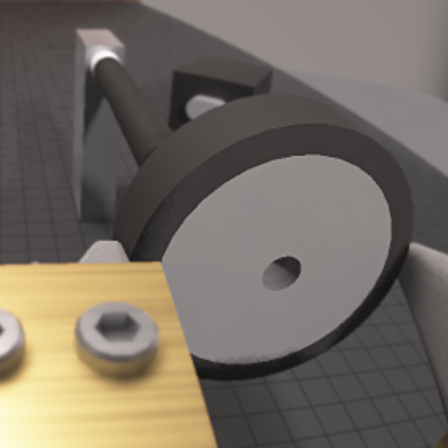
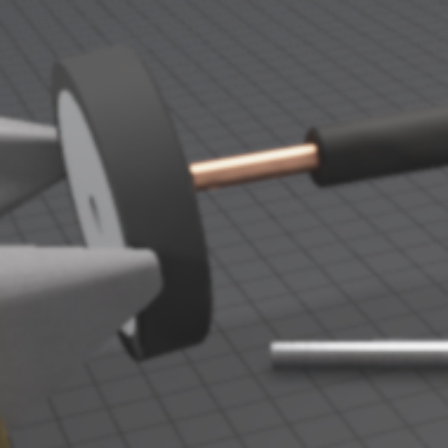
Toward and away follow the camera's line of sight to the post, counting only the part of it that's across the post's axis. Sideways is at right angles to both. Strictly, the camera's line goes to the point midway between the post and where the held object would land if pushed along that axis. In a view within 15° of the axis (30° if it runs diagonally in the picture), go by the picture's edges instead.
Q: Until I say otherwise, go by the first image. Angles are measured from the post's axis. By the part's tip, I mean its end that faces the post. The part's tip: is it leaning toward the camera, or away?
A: toward

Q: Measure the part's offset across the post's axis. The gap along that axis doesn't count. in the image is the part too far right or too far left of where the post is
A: too far right

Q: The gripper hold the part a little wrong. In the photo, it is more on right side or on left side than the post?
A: Right side

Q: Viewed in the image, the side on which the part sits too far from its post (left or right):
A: Right
